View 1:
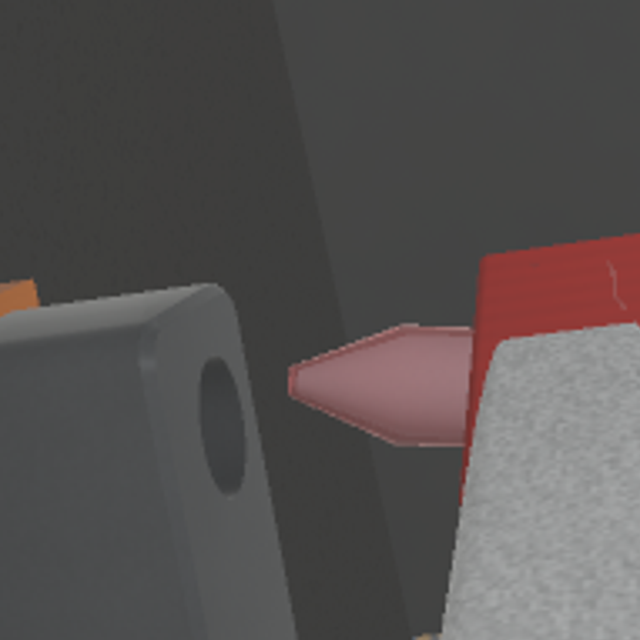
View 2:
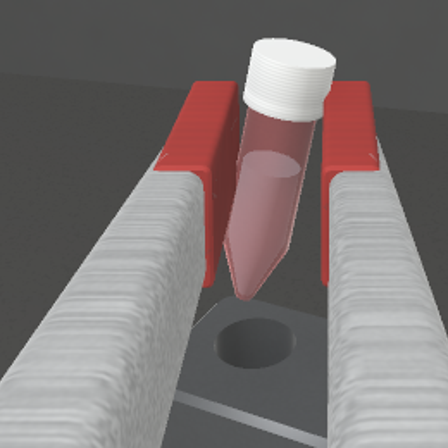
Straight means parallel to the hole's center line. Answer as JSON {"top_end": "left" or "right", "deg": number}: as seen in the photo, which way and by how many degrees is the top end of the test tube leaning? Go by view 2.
{"top_end": "right", "deg": 12}
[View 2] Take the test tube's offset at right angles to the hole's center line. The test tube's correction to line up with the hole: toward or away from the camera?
Toward
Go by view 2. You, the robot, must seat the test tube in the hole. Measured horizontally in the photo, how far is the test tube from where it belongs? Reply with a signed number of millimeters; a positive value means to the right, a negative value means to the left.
-1.8 mm
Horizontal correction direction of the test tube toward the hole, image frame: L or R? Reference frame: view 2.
R
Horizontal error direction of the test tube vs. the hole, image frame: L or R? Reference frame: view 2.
L
